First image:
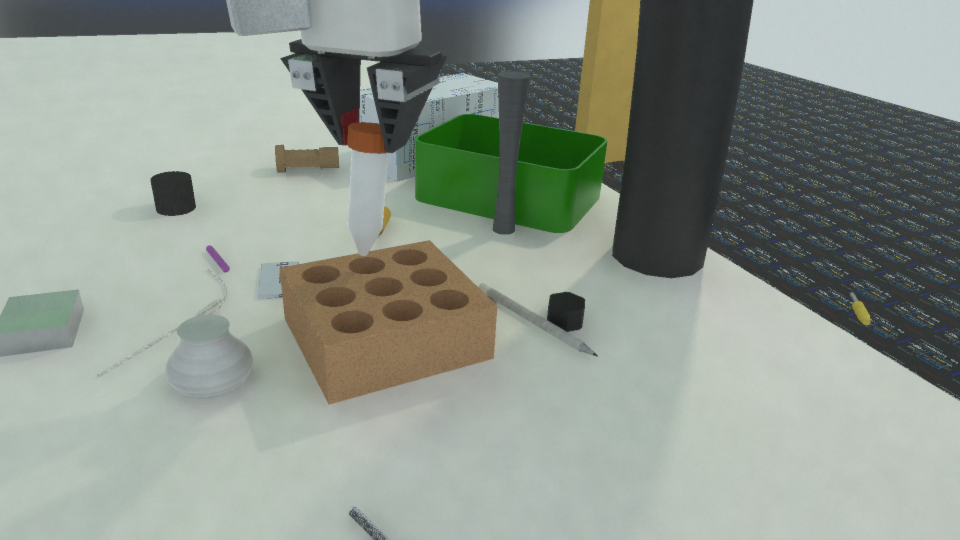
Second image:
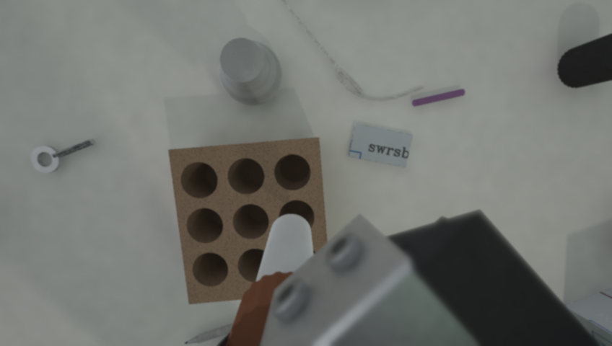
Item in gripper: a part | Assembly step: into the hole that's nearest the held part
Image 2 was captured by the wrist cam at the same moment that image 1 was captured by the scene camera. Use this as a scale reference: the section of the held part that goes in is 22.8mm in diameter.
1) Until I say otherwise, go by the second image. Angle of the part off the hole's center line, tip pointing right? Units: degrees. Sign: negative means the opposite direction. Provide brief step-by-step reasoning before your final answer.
Tip at (292, 218)
50 mm back along its center line: (288, 265)
If it were straight, that would be at (285, 254)
The difference has a component of 3.7 px right
At about 2.33 px/mm, that's 3.7 / 2.33 = 1.6 mm
Its tail end leans asin(1.6 / 50) = 2° that way, so its tip points left
Answer: -2
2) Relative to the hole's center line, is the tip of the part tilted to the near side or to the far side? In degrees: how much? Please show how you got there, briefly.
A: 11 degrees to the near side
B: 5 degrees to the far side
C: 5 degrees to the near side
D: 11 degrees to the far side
If it were straight, the part would be seen about 18° from end-on
It's seen about 23° from end-on
Its tail end leans 23 - 18 = 5° to the far side, so its tip points to the near side
Answer: C
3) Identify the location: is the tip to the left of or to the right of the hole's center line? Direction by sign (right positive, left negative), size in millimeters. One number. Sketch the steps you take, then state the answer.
Tip at (292, 218), hole at (296, 217)
Gap along the axis ≈ 10.3 mm
Pushed straight in, it lands at (292, 213)
Its miss has a component of 4.1 px left
Scale that way ≈ 1.43 px/mm
Offset = 4.1 / 1.43 = 2.9 mm
Answer: -2.9
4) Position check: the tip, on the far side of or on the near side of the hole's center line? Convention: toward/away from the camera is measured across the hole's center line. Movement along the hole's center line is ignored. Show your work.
The second image: tip at (292, 218), hole at (296, 217)
The first image: tip at (363, 254), hole at (366, 265)
Let g be the gap along the axis, d the offset away from the second image's camera, and s the offset to the right in the second image
s ≈ -2.9 mm
In the second image it looks 0.7 mm out along the axis: 0.3 g + 0.95 d + 0.03 s = 0.7
In the first image it looks 7.6 mm out along the axis: 0.88 g + 0.05 d + 0.46 s = 7.6
Solving: g = 10.3 mm, d = -2.4 mm
Answer: near side
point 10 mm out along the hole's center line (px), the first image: (366, 252)
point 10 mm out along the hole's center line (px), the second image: (296, 222)
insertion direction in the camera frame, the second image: [-0.02, -0.08, 1.00]
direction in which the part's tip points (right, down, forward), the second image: [-0.04, -0.18, 0.98]
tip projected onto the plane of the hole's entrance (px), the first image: (363, 267)
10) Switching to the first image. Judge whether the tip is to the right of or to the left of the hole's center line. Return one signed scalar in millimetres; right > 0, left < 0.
-2.1
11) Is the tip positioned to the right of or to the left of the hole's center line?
left
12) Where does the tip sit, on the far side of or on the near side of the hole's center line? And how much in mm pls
3.1 mm to the near side
